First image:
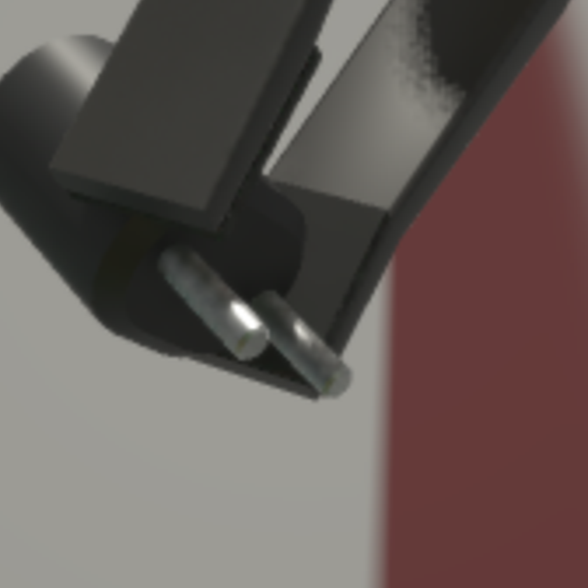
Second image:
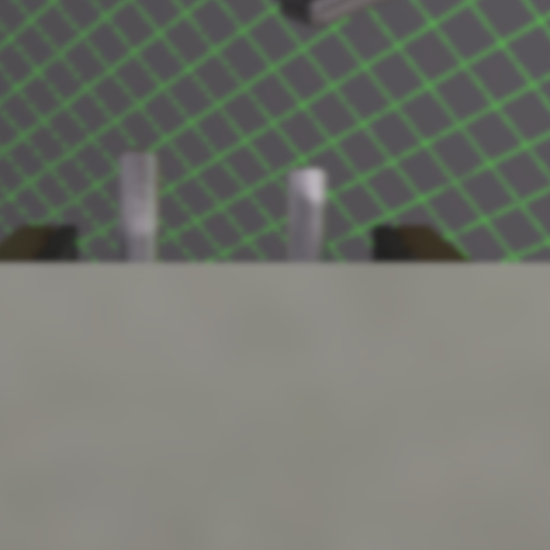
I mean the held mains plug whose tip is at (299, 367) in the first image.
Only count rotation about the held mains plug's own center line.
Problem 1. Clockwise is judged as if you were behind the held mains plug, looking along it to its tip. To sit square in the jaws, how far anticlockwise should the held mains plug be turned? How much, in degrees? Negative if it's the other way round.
17
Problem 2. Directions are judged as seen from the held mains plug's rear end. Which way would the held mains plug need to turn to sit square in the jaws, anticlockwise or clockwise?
Anticlockwise
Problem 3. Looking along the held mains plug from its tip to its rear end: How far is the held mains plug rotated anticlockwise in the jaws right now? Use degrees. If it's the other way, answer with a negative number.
17
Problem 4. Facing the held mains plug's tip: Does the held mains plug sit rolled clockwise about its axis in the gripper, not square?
No
